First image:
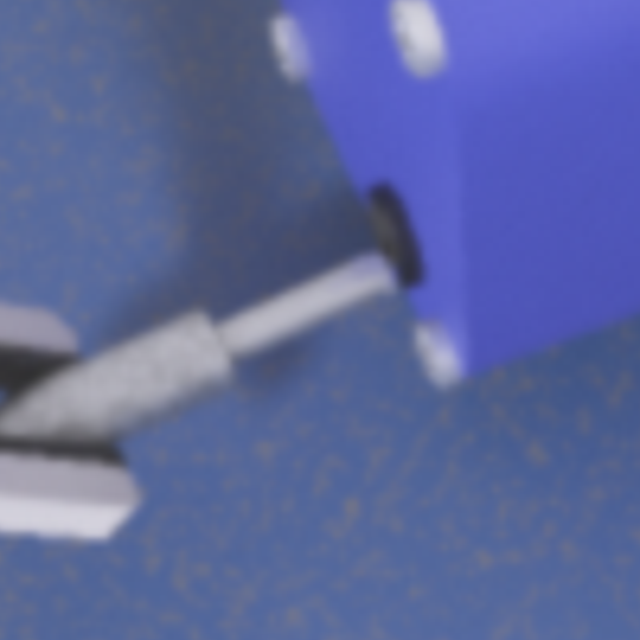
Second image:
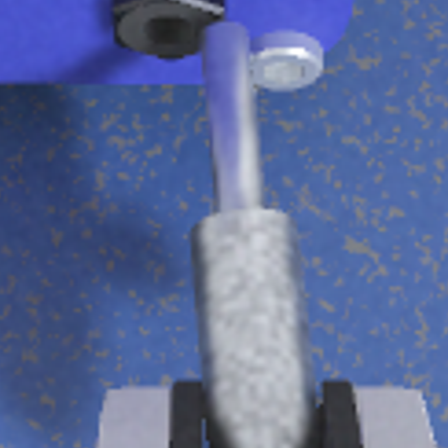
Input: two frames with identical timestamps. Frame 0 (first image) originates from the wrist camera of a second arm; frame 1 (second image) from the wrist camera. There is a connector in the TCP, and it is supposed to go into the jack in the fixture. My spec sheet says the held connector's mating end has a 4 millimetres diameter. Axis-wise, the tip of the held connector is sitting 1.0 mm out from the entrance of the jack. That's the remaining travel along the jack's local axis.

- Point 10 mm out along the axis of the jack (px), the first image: (286, 274)
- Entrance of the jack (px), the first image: (383, 240)
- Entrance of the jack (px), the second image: (169, 30)
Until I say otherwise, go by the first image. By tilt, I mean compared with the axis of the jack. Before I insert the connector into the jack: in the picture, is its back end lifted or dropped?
Dropped
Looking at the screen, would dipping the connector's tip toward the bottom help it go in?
Yes
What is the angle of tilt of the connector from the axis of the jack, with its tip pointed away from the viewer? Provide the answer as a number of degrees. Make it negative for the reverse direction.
+1.6
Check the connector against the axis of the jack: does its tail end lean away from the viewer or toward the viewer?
Toward
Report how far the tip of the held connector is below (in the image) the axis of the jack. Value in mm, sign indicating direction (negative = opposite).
+3
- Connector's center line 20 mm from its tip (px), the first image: (198, 357)
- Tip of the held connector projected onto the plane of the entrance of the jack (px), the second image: (223, 18)
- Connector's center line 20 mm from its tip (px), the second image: (245, 255)
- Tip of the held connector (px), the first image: (390, 268)
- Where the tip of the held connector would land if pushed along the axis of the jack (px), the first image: (399, 265)
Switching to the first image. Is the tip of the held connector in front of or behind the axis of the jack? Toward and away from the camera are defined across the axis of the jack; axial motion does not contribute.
In front
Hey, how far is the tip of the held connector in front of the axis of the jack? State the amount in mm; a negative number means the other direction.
+4
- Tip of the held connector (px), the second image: (223, 28)
